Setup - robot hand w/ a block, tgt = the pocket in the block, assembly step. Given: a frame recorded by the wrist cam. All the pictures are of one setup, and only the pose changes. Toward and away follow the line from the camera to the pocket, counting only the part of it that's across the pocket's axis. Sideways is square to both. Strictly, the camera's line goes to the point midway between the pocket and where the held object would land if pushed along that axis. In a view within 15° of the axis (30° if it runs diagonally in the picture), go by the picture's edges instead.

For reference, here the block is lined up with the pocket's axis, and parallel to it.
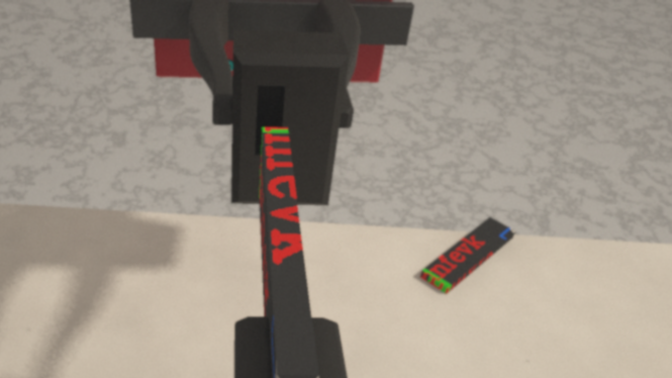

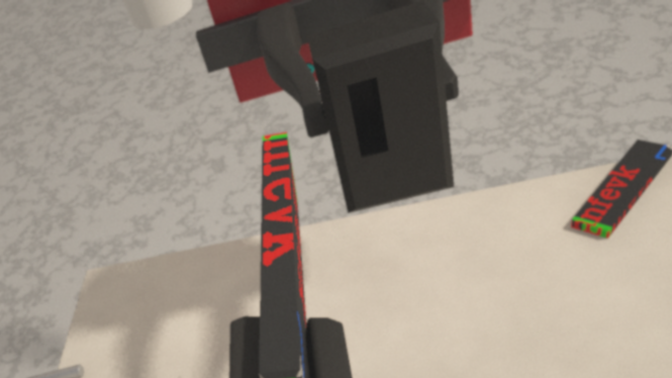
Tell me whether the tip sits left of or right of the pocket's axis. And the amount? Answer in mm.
23.2 mm left

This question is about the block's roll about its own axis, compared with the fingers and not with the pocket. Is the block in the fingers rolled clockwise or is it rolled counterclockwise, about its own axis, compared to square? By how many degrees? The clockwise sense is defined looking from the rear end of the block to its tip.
12° counterclockwise
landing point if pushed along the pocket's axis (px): (278, 149)

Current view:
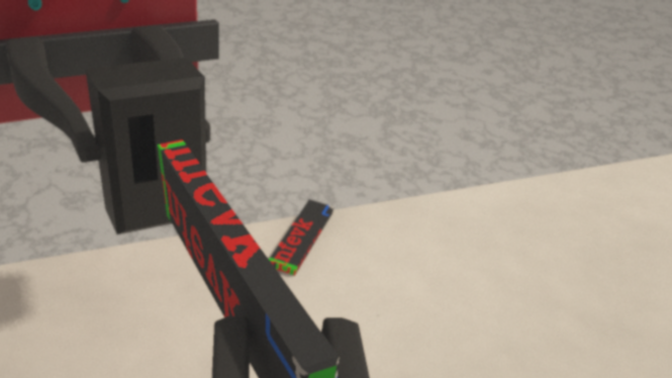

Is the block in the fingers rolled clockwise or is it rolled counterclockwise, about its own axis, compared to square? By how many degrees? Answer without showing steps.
4° counterclockwise
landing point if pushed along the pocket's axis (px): (141, 128)

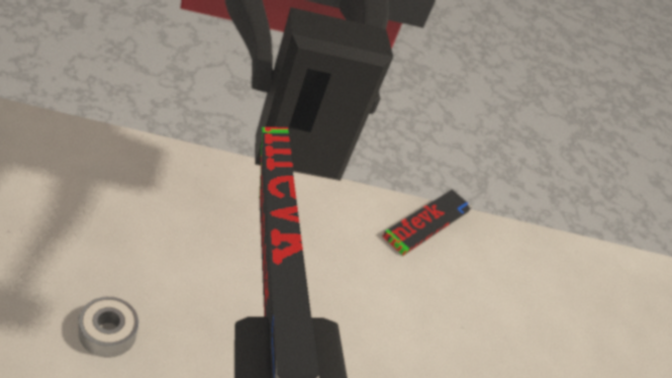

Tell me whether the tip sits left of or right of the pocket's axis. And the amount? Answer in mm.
10.5 mm left

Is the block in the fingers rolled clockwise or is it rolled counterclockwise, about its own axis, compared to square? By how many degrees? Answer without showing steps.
0°
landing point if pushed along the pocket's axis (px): (271, 77)

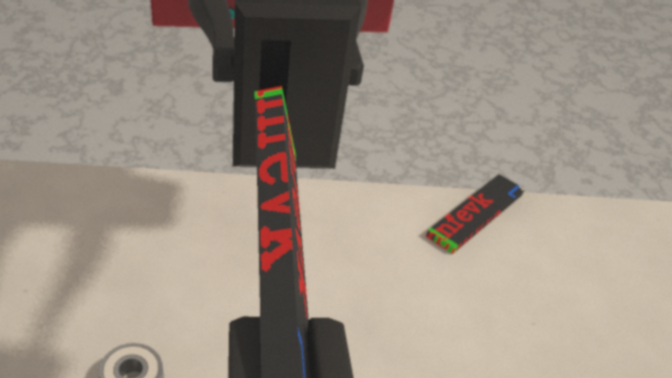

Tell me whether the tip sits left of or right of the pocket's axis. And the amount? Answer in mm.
0.3 mm left

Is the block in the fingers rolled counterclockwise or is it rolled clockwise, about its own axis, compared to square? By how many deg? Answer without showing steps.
14° counterclockwise
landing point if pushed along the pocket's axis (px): (272, 82)

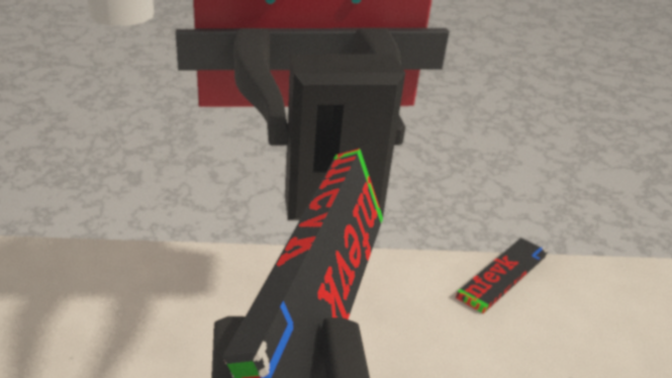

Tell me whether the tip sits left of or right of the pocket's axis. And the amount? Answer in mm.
4.6 mm right

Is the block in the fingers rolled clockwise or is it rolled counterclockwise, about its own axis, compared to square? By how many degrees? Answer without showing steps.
26° counterclockwise
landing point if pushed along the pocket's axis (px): (345, 139)
